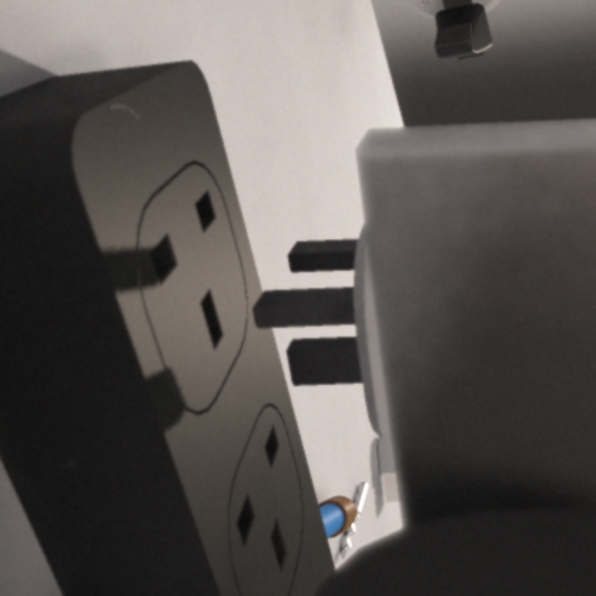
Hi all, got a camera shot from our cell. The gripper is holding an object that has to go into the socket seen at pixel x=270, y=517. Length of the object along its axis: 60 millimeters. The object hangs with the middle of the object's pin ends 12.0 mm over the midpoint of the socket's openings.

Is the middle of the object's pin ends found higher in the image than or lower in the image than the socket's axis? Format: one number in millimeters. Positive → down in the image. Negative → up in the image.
-35.7
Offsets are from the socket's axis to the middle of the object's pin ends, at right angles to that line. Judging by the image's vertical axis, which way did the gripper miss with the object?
Up
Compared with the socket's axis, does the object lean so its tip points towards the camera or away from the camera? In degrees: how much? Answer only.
Away, 0.6 deg
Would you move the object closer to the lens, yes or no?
No
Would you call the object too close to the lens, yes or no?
Yes
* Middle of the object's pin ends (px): [284, 327]
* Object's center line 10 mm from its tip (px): [338, 325]
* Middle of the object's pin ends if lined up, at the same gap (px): [328, 510]
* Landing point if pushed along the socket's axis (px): [220, 335]
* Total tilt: 4.9 deg
